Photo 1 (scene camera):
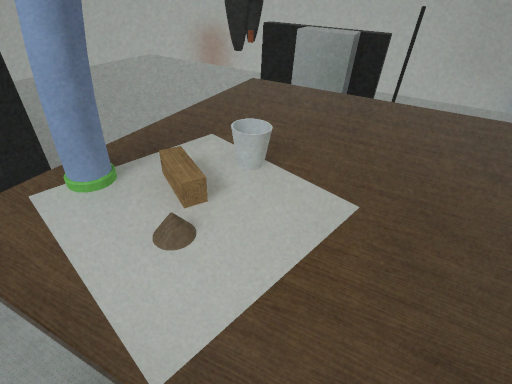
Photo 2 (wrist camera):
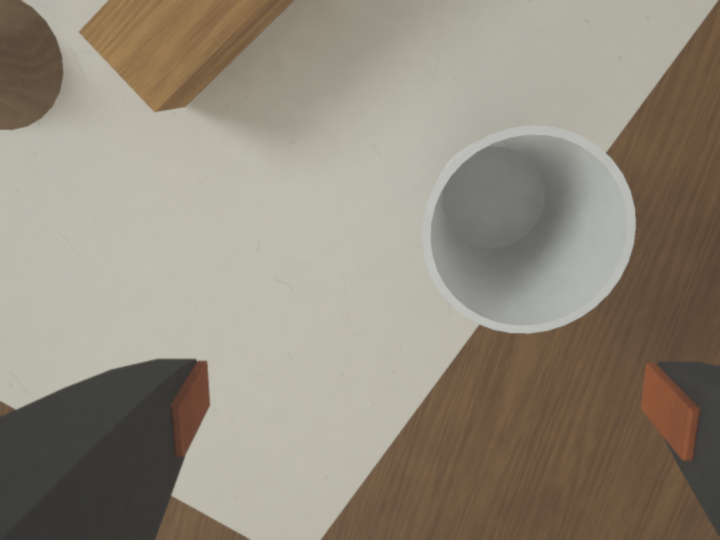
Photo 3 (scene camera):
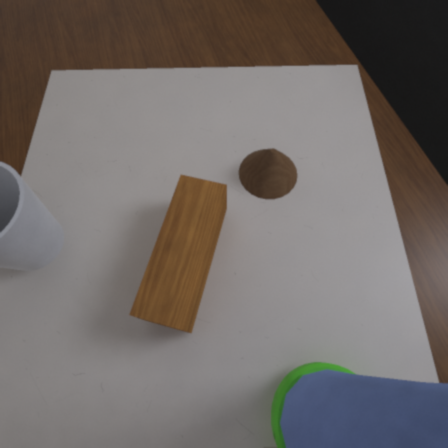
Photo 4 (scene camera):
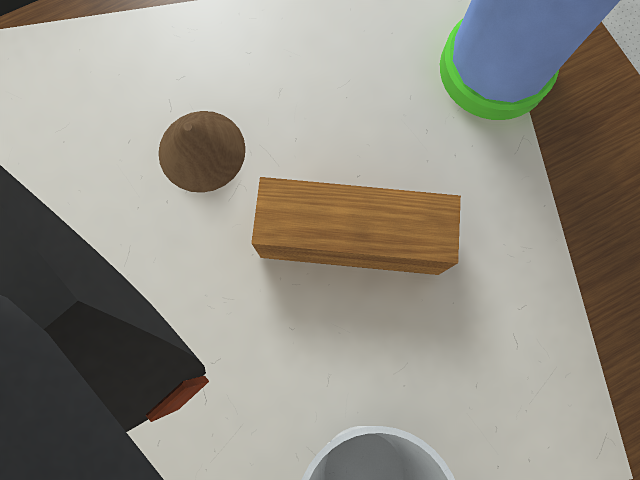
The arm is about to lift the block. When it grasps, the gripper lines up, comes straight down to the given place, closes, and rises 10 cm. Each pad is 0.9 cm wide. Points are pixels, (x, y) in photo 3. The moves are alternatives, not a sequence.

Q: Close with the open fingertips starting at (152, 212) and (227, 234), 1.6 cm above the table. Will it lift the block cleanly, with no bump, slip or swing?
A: Yes.

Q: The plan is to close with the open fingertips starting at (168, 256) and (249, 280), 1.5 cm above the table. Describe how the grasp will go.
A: A finger hits the block on the way in.

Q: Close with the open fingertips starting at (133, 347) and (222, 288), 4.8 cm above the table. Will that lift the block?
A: No

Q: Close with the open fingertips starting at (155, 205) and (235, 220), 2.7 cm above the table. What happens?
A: It's held firmly, and lifts cleanly.

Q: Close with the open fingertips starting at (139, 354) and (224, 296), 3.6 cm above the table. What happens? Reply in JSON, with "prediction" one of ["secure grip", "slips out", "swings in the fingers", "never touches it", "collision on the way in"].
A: {"prediction": "slips out"}

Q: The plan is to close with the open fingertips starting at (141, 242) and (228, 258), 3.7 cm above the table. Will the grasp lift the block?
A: Yes
